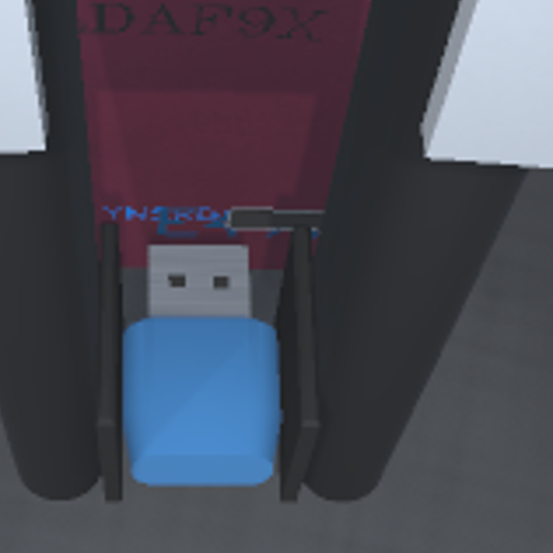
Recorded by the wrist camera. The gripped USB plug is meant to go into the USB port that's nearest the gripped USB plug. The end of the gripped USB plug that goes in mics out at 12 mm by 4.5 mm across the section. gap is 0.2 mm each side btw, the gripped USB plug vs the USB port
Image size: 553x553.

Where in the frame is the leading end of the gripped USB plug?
(197, 254)
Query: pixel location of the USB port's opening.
(280, 219)
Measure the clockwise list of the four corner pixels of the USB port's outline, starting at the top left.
(232, 209), (332, 213), (326, 230), (228, 226)
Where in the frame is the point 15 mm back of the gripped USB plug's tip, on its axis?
(200, 357)
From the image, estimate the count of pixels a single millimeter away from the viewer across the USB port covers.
3.6
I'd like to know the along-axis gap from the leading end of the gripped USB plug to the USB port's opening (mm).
5.4
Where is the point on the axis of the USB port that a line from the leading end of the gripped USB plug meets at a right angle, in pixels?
(281, 257)
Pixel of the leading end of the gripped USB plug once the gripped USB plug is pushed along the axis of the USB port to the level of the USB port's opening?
(197, 216)
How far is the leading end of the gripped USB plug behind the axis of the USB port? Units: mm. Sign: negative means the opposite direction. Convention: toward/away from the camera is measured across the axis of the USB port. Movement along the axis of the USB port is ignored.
-1.4
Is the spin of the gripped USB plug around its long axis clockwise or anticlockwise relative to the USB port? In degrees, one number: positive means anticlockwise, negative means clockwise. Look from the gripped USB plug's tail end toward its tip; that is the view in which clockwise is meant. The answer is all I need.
2
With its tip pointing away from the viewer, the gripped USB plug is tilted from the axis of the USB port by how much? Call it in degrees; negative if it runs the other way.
11
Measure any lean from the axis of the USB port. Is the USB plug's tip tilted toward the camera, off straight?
No.
